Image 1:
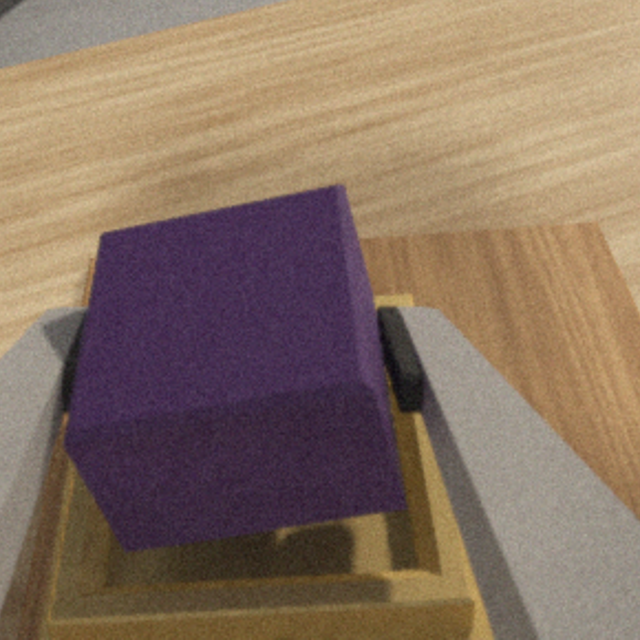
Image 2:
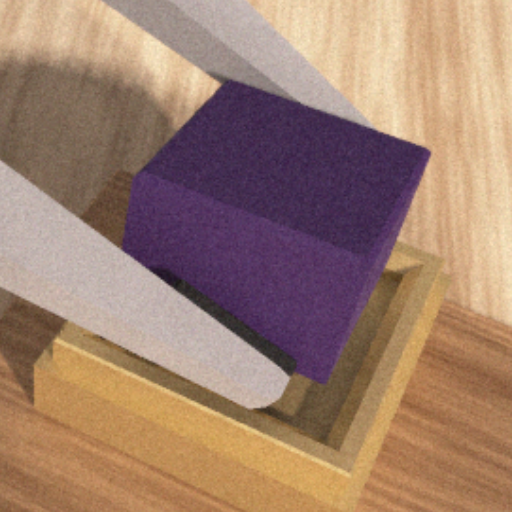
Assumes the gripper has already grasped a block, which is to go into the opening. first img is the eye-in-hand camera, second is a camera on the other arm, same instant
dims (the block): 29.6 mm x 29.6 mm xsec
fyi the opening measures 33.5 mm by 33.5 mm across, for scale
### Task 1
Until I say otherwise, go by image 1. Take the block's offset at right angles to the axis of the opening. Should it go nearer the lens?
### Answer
No
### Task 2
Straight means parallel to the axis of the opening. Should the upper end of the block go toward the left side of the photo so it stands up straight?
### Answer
No
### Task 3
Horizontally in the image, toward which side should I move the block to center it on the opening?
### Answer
The left.
